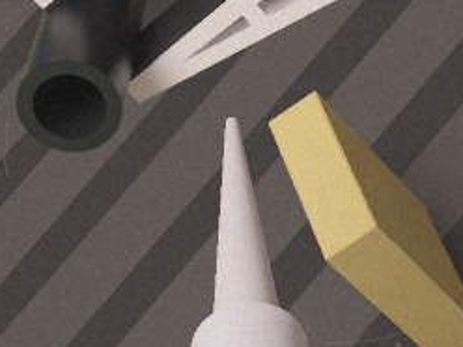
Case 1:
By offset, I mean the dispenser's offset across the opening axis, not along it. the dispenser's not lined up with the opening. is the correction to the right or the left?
to the left
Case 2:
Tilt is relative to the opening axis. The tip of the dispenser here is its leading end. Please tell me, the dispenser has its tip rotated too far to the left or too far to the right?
Too far to the left.
